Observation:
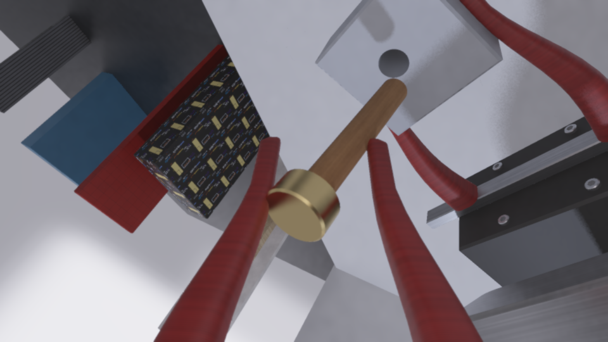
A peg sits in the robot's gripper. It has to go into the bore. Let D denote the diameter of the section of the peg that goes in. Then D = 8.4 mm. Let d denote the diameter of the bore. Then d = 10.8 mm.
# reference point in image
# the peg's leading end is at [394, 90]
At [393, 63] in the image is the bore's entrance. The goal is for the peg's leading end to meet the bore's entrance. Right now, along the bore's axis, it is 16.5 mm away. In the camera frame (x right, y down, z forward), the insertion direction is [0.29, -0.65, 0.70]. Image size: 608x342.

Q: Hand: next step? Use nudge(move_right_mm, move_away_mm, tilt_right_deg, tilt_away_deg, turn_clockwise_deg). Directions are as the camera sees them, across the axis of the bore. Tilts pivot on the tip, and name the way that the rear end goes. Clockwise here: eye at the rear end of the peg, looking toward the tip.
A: nudge(-2.4, -1.1, 14, -1, 0)
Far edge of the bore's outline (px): [390, 77]
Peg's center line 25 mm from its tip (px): [362, 130]
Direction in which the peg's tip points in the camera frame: [0.52, -0.59, 0.62]
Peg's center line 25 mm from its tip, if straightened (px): [383, 135]
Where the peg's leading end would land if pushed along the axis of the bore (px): [399, 67]
